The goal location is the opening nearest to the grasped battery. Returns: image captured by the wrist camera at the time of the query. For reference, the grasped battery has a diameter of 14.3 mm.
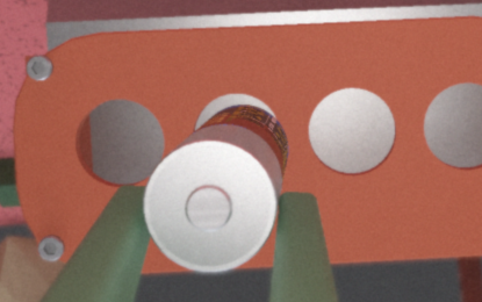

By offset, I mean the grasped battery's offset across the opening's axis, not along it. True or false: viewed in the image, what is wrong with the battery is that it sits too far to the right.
True
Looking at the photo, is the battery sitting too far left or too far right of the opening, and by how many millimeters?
Too far right, 2.1 mm
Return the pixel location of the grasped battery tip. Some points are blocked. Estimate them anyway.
(243, 149)
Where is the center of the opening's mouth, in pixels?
(236, 137)
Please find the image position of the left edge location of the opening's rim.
(192, 137)
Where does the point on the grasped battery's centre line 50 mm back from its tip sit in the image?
(209, 206)
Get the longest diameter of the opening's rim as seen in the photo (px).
88 px
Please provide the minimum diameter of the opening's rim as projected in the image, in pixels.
87 px
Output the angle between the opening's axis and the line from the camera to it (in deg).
8°
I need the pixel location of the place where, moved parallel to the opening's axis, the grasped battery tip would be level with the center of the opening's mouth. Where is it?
(249, 140)
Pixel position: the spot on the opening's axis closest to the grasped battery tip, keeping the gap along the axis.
(229, 146)
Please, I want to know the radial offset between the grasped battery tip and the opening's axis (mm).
2.2 mm
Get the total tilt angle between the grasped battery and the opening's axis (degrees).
0°
